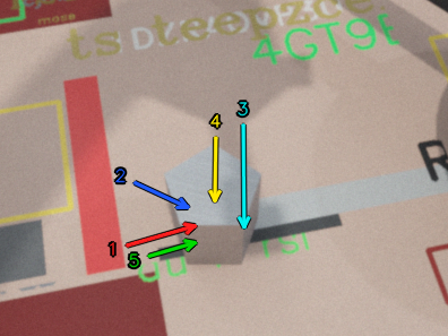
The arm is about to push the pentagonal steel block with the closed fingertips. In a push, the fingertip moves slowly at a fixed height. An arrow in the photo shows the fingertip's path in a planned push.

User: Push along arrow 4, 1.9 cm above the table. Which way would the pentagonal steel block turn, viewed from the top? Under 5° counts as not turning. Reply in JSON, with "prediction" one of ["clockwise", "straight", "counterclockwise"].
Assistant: {"prediction": "straight"}
